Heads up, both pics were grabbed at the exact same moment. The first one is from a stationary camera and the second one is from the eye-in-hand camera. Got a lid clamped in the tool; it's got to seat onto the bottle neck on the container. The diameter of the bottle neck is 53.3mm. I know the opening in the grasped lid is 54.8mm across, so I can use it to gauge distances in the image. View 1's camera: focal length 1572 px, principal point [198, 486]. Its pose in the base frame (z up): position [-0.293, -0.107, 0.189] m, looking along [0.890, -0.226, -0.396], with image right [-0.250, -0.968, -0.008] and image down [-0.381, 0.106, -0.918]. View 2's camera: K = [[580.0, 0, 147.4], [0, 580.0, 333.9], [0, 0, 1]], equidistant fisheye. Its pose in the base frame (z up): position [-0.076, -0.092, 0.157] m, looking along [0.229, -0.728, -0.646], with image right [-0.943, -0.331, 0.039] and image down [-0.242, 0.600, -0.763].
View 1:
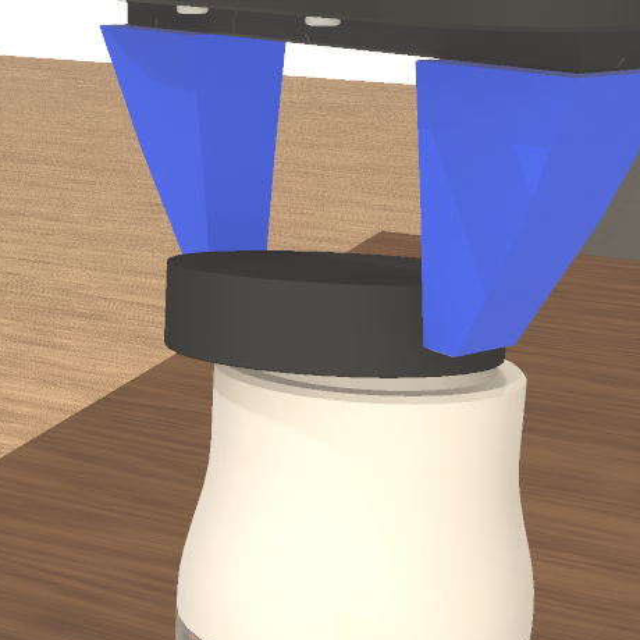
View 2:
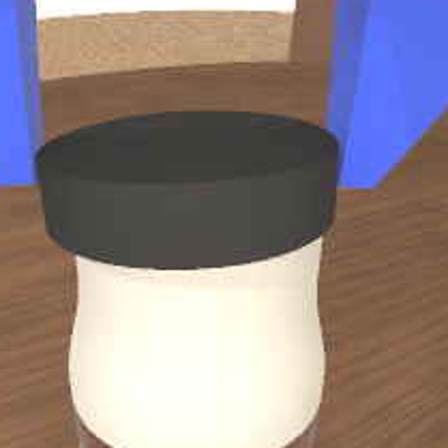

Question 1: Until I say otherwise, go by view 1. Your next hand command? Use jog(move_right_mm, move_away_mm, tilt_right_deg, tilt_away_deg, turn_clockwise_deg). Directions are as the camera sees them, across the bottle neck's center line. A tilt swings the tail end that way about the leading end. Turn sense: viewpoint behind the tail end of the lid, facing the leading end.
jog(6.3, 2.5, 0, -3, 0)
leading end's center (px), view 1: [333, 349]
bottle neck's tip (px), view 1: [369, 362]
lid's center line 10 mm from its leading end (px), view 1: [336, 291]
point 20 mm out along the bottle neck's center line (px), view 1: [377, 245]
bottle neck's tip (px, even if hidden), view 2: [198, 205]
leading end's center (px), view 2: [189, 206]
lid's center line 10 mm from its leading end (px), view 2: [187, 158]
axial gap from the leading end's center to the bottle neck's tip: 2.3 mm
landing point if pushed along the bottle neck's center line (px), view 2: [189, 217]
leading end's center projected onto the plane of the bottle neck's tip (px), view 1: [332, 362]
